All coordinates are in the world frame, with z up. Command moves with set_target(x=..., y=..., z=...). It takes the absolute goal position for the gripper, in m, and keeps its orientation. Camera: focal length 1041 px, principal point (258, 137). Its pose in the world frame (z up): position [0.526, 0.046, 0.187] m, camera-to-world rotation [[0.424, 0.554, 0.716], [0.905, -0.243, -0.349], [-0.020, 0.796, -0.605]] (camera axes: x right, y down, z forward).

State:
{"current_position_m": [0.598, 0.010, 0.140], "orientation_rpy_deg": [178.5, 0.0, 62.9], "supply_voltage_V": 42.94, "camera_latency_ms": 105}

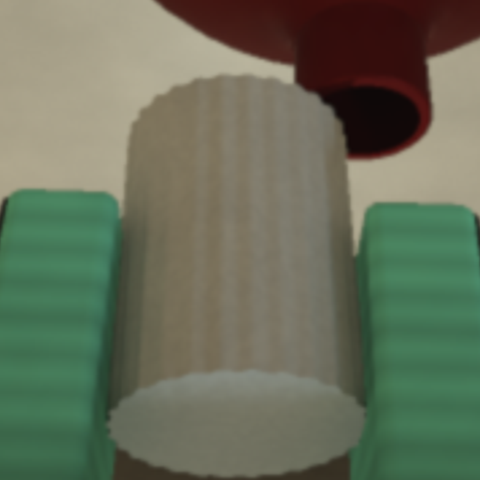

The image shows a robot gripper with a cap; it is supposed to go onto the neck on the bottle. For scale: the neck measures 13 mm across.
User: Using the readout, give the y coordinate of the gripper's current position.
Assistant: 0.010

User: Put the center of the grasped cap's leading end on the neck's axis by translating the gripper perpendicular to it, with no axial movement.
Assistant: set_target(x=0.602, y=0.021, z=0.140)
